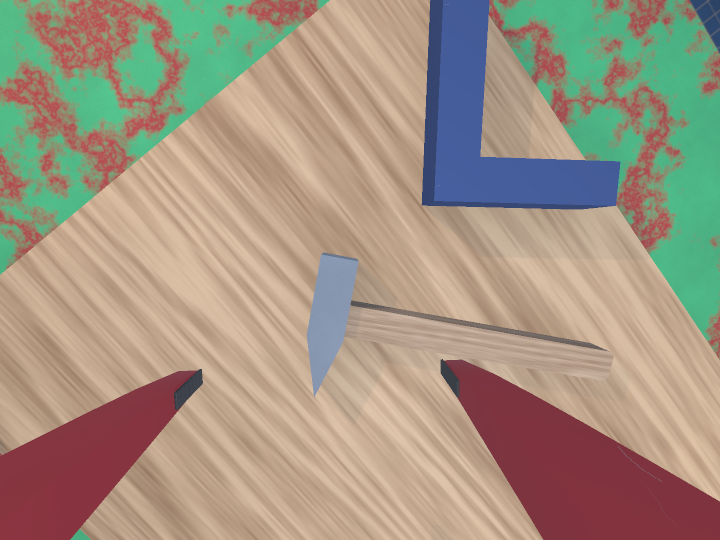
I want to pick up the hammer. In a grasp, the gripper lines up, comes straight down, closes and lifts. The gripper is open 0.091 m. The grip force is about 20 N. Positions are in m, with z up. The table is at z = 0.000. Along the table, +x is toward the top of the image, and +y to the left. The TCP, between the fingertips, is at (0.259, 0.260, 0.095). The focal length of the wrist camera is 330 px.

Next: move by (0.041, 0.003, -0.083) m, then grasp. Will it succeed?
No
